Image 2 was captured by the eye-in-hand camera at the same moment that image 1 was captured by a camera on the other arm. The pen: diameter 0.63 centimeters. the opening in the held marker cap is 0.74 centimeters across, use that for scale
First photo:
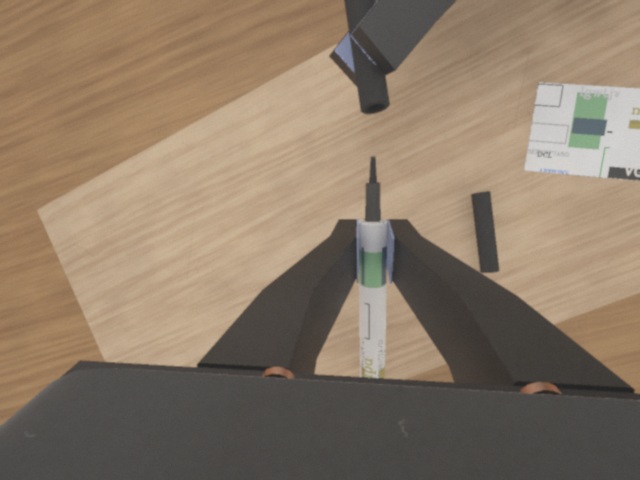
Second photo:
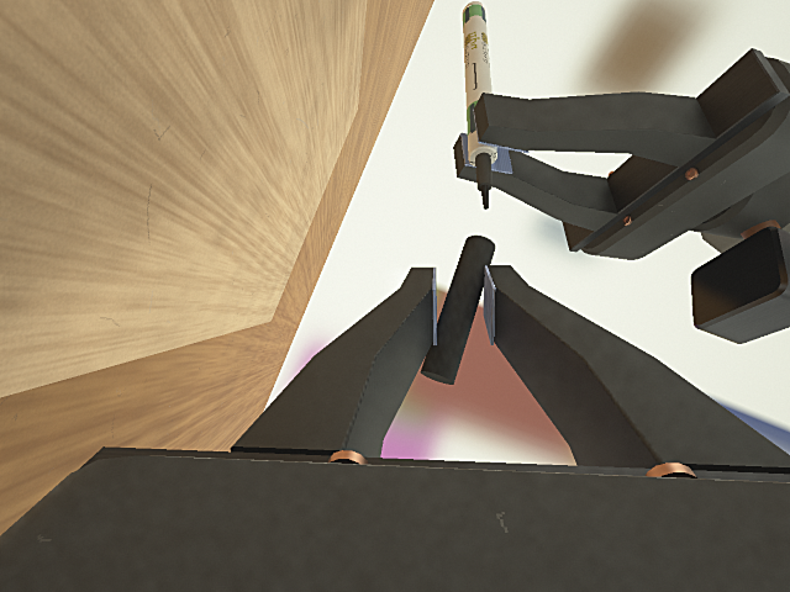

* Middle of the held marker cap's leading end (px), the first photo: [375, 108]
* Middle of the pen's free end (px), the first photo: [373, 156]
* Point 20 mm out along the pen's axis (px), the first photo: [373, 99]
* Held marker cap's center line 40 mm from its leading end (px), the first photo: [359, 3]
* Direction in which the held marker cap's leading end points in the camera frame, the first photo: [0.15, 0.99, -0.01]
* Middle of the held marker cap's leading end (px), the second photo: [480, 243]
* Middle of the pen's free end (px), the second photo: [486, 208]
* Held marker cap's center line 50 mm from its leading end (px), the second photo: [437, 376]
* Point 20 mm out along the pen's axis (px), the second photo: [488, 253]
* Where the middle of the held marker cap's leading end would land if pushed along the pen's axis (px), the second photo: [478, 204]
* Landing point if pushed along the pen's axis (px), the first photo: [375, 156]

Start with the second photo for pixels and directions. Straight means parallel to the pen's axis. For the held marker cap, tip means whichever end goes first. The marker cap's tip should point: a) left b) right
a

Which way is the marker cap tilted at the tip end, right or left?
Right

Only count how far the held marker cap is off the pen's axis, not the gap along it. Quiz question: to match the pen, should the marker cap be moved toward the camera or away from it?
Away from it

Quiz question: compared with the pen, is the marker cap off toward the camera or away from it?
Toward it

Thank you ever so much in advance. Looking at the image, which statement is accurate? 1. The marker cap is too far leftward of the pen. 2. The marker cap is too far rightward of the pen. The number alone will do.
1

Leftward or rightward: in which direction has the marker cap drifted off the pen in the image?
Leftward
